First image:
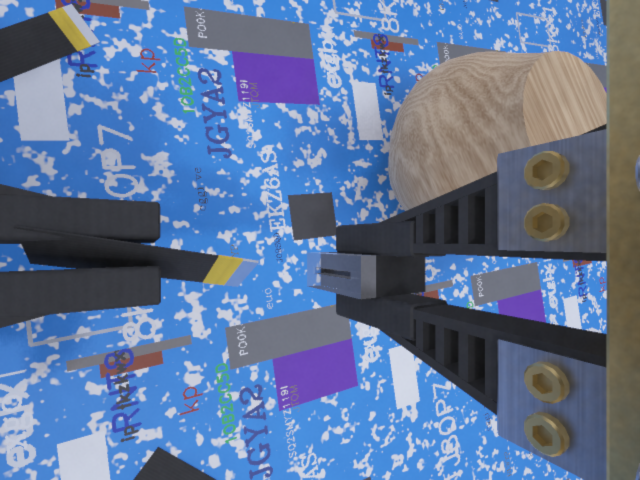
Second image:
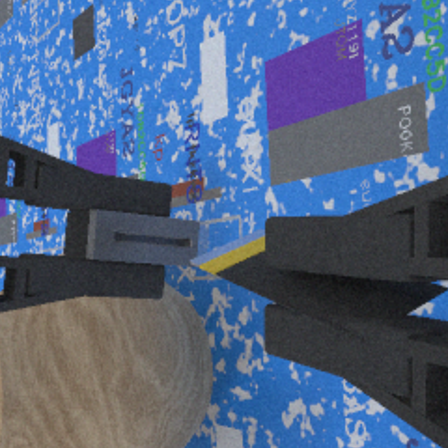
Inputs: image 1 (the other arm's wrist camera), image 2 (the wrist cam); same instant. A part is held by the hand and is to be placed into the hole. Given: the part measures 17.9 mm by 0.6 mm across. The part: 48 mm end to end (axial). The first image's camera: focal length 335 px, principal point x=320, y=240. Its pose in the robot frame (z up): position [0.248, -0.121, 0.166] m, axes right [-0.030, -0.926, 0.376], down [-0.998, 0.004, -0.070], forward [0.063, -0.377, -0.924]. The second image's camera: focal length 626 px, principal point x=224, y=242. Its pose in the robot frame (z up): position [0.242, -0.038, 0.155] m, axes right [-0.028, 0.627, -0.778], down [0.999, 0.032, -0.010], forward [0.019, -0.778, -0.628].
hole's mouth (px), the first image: x=330, y=273
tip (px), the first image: x=247, y=274
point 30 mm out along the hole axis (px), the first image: x=228, y=279
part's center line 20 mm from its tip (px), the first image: x=167, y=264
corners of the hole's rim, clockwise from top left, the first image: x=314, y=267, x=350, y=272, x=350, y=279, x=314, y=273
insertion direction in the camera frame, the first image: [0.86, 0.00, 0.52]
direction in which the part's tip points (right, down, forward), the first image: [0.87, 0.17, 0.45]
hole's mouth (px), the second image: x=154, y=239
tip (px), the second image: x=226, y=245
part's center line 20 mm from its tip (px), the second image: x=286, y=268
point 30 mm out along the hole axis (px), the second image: x=217, y=243
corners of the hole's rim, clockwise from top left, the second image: x=115, y=232, x=191, y=239, x=190, y=247, x=114, y=240
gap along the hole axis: 23 mm
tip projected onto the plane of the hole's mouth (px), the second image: x=177, y=243
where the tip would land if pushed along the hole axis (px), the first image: x=319, y=270
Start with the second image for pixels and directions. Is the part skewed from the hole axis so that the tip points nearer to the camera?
yes
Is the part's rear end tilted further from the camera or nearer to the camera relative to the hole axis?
further
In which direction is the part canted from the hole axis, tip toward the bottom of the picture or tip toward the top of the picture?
up
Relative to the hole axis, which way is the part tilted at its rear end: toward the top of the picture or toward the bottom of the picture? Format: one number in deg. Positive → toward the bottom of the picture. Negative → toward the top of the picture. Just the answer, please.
9.9
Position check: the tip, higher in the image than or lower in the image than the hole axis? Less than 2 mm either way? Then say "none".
none
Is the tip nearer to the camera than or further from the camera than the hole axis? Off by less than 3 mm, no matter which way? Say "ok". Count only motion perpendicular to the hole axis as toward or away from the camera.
further
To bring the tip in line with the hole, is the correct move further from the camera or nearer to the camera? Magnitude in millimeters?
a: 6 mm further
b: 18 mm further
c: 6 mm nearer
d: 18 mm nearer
c
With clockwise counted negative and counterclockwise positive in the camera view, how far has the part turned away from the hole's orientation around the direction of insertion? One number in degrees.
+26.3°
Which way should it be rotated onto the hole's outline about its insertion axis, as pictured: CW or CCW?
CW
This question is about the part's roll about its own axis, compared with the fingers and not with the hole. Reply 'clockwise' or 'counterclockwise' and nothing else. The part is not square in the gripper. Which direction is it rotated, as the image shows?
counterclockwise
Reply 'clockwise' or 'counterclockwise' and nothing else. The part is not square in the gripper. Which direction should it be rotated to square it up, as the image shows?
clockwise
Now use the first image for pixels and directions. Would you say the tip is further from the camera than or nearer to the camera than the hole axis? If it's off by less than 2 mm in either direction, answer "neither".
further
